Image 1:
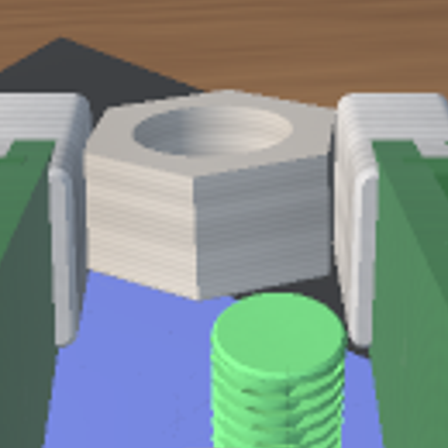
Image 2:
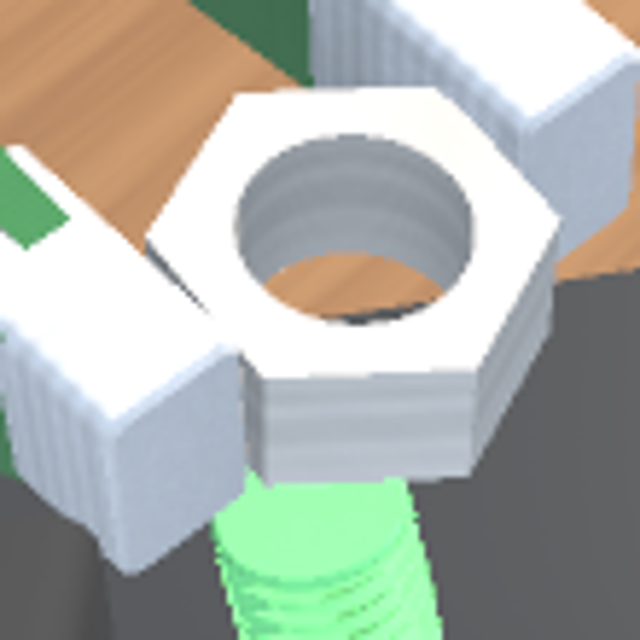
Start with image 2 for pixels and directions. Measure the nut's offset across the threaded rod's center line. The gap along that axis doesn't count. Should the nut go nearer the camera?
Yes
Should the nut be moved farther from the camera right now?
No
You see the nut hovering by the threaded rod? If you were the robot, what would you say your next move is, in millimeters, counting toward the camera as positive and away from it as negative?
+2.9 mm
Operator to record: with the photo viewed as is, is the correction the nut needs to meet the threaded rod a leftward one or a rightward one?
Leftward
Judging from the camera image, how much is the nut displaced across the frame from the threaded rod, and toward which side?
4.5 mm toward the right
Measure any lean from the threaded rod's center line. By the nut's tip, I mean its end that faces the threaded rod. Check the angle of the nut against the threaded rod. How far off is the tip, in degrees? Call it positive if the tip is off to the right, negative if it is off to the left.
-8°
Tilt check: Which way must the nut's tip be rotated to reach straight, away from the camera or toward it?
The tip must be rotated 11° toward the camera.
